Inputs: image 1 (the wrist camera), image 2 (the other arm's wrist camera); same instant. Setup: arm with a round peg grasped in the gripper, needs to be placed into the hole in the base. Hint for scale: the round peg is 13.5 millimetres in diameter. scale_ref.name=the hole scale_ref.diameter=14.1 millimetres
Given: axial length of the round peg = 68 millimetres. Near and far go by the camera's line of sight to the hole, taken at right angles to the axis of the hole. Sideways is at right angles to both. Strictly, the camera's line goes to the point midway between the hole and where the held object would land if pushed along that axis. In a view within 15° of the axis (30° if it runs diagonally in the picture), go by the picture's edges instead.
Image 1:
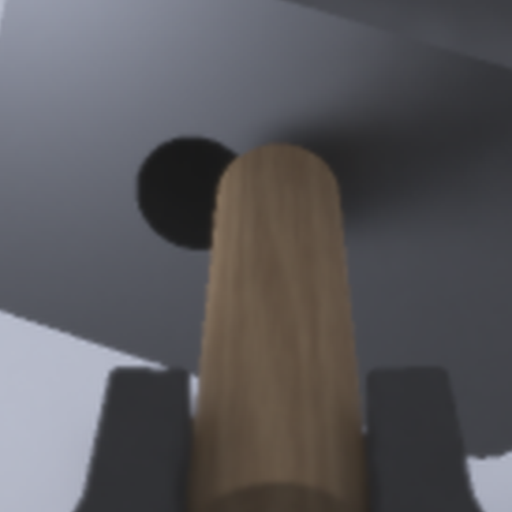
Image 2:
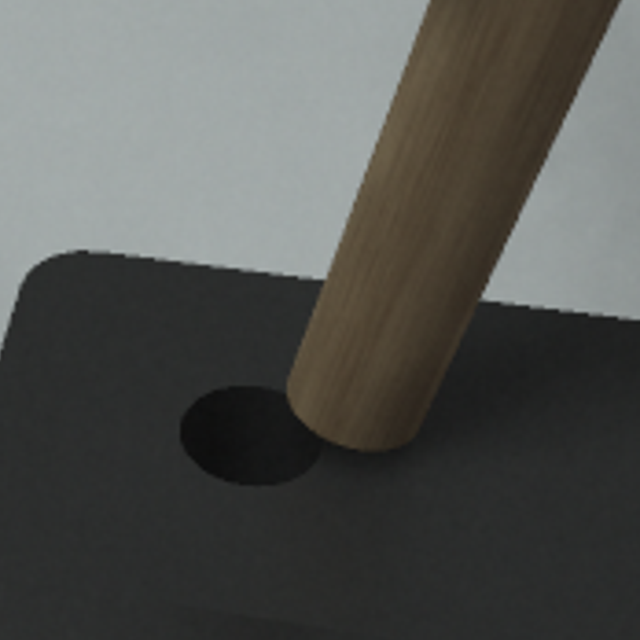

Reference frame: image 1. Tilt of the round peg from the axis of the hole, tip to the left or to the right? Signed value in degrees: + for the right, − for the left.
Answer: -8
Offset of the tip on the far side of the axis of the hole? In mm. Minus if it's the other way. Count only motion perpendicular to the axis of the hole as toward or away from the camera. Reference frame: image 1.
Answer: -4.9
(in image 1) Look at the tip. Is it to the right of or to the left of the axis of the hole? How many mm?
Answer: Right, 8.7 mm
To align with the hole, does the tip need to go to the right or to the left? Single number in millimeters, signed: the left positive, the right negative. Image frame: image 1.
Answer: 8.7
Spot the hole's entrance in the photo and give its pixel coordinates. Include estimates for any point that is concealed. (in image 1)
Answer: (195, 194)
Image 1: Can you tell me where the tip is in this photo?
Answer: (278, 200)
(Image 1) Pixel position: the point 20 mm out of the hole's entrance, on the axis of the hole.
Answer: (156, 266)
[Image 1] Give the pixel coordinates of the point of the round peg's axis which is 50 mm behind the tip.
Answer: (278, 434)
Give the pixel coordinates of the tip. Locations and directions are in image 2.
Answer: (354, 401)
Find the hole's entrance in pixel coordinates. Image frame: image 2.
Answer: (251, 434)
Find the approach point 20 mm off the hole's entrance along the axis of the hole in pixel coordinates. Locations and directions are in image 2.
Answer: (277, 271)
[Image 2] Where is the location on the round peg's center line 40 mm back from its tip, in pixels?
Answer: (512, 26)
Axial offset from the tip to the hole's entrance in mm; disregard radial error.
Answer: 2.9 mm
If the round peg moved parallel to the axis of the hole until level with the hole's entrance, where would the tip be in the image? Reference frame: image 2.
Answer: (349, 423)
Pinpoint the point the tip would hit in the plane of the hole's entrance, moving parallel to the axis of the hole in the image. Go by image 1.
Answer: (282, 191)
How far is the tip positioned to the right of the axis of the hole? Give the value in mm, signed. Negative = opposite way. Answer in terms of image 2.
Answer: 9.1
